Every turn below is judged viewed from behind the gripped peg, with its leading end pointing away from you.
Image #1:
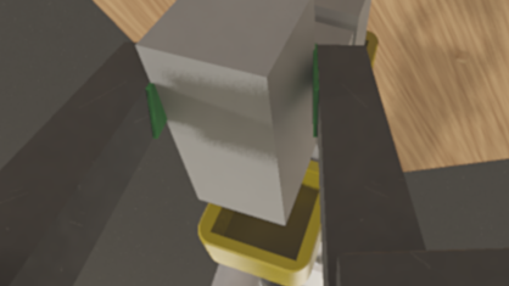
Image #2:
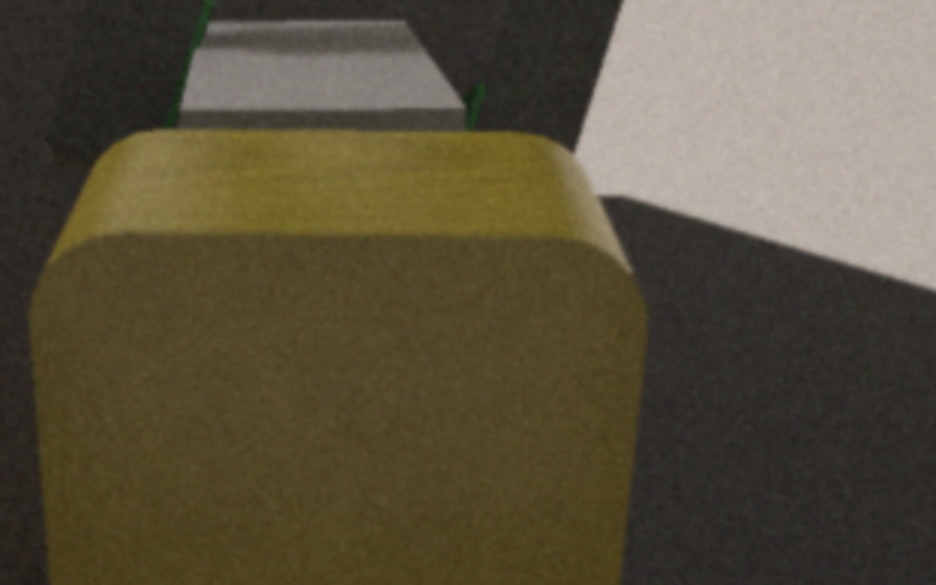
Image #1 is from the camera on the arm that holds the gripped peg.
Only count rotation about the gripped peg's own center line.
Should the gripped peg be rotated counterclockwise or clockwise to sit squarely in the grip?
counterclockwise

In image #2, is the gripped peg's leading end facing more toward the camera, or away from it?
toward

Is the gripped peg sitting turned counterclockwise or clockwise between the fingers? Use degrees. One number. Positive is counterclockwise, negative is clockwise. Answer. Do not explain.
-19
